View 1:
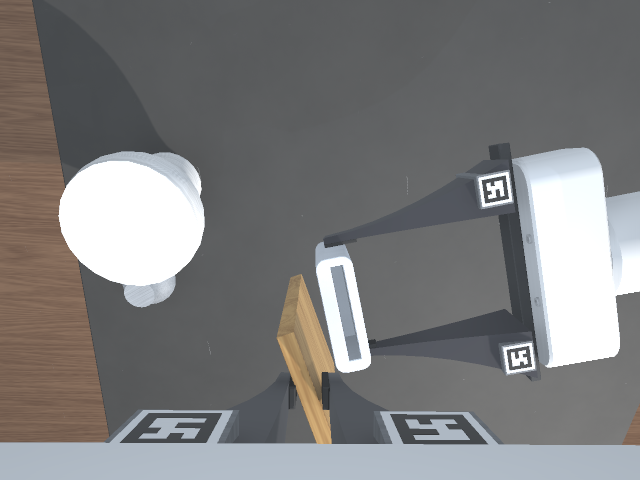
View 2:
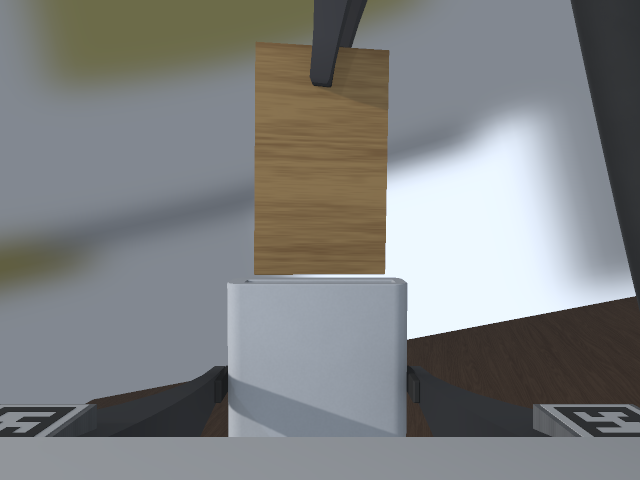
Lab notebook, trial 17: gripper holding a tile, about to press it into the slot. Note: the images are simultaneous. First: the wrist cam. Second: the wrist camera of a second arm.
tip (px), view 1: (312, 320)
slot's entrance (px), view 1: (345, 313)
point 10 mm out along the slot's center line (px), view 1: (347, 320)
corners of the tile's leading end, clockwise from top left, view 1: (290, 277), (301, 273), (333, 363), (323, 366)
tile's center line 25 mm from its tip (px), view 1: (312, 338)
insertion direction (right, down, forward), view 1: [-0.01, -0.16, 0.99]
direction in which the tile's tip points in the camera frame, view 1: [-0.01, -0.15, 0.99]
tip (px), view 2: (319, 273)
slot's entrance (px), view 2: (320, 280)
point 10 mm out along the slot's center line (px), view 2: (320, 251)
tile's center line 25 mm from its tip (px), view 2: (320, 207)
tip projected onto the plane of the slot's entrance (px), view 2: (319, 274)
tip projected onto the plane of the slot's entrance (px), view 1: (312, 320)
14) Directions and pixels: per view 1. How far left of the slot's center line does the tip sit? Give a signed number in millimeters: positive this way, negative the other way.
17
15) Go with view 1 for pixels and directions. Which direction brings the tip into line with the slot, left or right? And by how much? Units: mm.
17 mm right
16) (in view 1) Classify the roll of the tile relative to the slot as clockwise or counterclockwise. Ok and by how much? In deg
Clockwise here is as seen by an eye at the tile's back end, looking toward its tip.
8 degrees counterclockwise
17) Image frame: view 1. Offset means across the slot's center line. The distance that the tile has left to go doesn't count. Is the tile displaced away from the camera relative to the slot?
Yes
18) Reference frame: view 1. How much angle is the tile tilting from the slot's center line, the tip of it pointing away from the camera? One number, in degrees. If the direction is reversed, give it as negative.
1
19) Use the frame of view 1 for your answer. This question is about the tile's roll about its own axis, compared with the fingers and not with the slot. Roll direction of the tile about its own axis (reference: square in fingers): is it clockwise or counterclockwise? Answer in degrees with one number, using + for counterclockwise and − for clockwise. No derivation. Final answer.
20
